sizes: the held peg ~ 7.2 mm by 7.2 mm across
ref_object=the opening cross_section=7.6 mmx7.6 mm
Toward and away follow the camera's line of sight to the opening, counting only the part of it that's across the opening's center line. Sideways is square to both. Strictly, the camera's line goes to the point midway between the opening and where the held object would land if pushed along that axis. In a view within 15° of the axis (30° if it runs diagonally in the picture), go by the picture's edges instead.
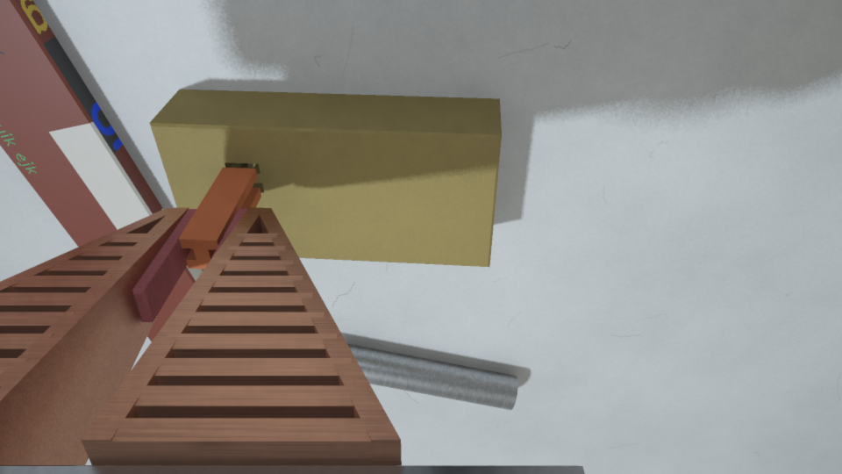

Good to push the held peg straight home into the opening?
Yes. It's lined up and straight, so push it straight in.

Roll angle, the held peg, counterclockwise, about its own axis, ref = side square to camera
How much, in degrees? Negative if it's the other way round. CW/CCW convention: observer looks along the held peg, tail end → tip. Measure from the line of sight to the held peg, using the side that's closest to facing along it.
+33.2

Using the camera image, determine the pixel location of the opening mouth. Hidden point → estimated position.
[244, 177]

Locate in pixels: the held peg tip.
[242, 182]

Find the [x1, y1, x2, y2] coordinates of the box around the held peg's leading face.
[223, 167, 260, 196]

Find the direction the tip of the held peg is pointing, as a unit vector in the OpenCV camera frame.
[0.08, -0.63, 0.77]

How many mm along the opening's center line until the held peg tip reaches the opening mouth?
1.8 mm

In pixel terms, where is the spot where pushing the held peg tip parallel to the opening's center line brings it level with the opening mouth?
[244, 177]
